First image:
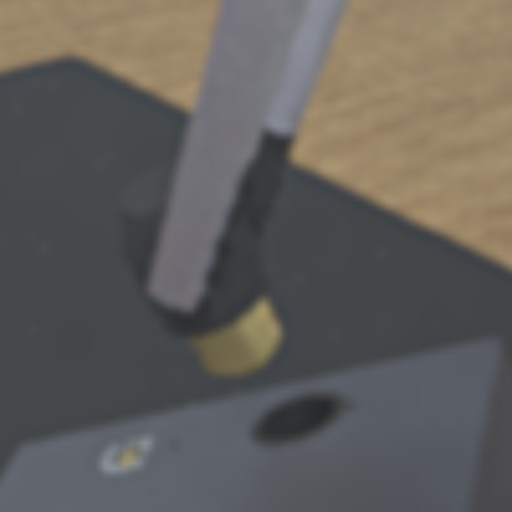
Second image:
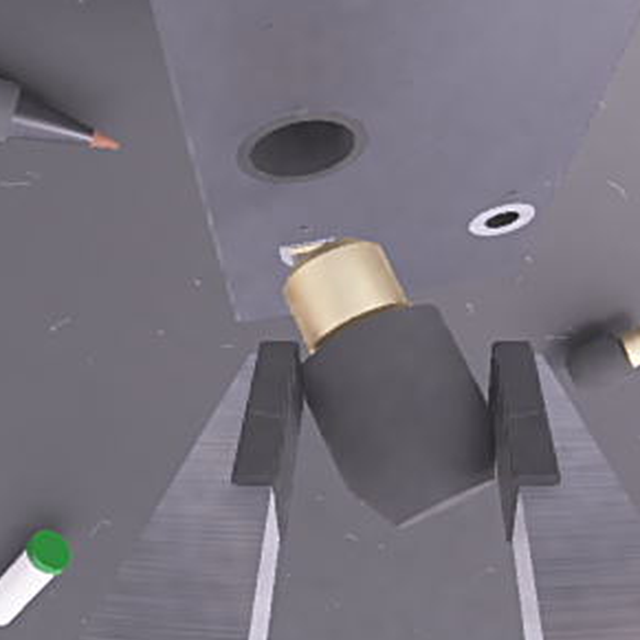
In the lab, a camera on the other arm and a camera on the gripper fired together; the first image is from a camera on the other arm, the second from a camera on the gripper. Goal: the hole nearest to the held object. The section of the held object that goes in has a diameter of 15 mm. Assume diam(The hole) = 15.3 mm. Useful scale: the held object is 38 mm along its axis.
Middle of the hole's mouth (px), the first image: (297, 418)
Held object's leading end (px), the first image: (245, 355)
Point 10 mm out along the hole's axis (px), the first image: (279, 372)
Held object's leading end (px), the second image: (325, 258)
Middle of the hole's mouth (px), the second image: (302, 149)
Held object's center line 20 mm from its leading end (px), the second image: (387, 384)
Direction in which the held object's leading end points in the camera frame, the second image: [-0.43, -0.84, 0.34]
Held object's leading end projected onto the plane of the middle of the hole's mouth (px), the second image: (307, 165)
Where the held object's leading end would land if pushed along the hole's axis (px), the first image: (273, 425)
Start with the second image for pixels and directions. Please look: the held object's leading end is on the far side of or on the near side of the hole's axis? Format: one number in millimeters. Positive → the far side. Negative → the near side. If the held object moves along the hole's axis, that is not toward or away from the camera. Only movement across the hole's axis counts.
+4.8
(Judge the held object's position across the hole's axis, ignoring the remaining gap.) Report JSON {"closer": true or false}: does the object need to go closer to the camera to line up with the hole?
{"closer": true}
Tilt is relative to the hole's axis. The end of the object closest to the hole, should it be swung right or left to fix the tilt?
It should be swung right.
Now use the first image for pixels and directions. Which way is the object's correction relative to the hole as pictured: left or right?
Right
